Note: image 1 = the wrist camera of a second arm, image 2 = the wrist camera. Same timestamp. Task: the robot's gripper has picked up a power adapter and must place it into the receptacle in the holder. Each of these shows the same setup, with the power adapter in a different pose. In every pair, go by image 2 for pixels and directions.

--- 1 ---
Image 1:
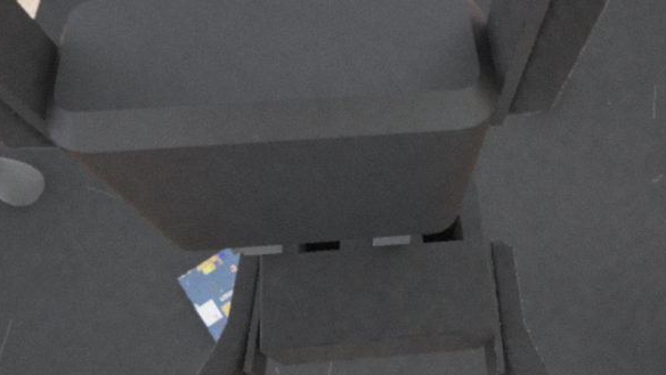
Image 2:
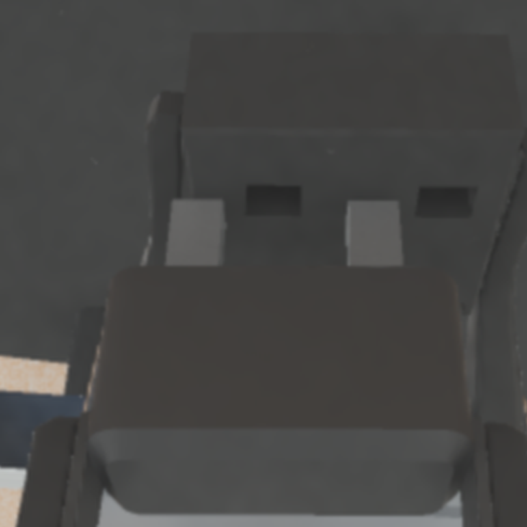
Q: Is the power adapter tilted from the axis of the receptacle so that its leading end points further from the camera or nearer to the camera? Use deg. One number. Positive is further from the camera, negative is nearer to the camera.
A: +0.2

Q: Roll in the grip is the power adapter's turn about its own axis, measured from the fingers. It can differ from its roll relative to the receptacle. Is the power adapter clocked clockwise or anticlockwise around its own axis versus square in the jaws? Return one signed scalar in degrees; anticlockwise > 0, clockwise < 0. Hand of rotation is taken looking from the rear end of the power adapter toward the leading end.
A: 0.0

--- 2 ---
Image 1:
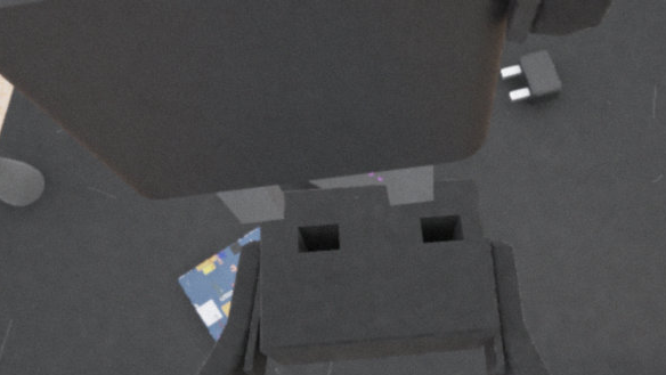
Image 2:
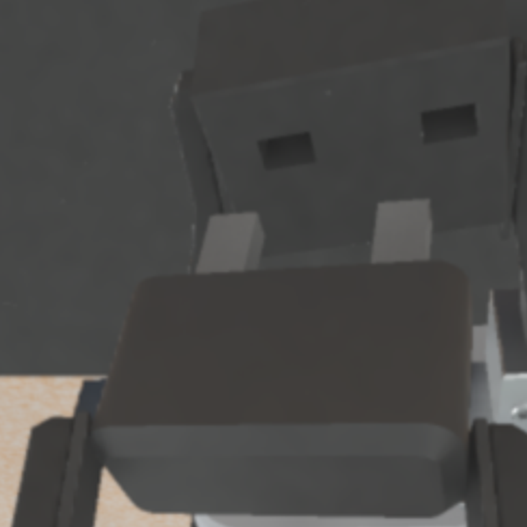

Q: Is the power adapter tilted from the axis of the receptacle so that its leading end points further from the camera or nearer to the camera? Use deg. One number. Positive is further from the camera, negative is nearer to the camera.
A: +2.1

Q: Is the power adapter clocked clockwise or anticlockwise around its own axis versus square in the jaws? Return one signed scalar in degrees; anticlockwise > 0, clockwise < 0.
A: +11.7

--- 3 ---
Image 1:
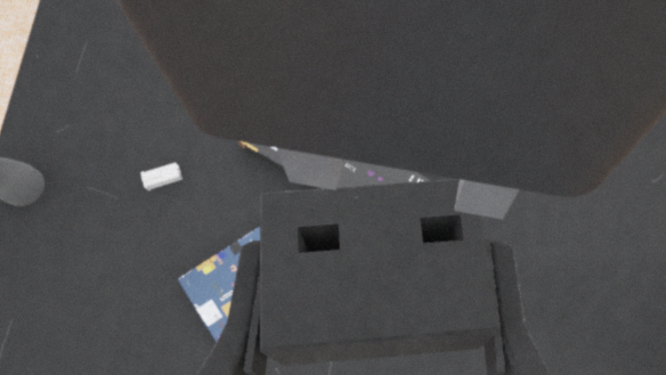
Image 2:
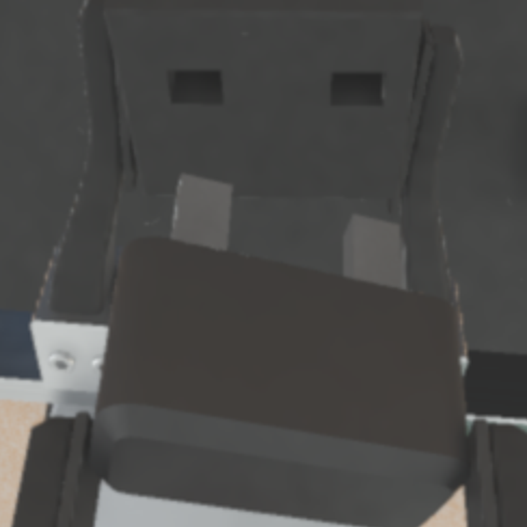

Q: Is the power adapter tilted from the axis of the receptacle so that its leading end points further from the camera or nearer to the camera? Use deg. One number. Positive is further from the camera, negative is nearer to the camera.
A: 0.0

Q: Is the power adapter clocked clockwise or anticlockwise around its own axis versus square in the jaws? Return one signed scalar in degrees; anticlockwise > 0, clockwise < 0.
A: -15.9

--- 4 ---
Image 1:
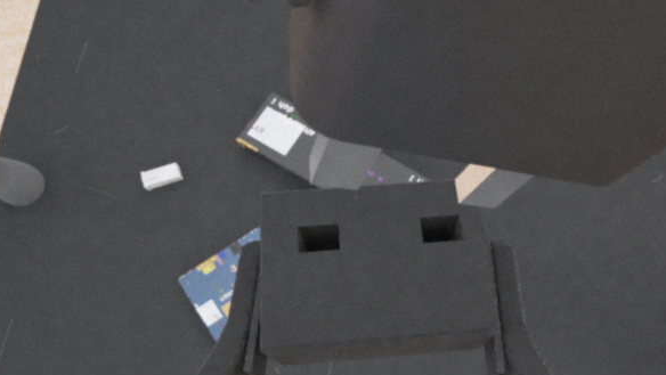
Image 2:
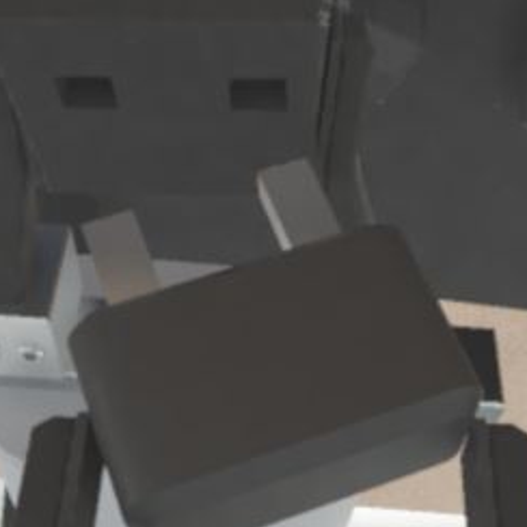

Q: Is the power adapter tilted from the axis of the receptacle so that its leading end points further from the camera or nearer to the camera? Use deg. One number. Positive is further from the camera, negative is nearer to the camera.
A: +5.0

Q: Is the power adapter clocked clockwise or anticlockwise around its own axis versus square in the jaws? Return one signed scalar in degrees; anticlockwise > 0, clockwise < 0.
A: +0.1
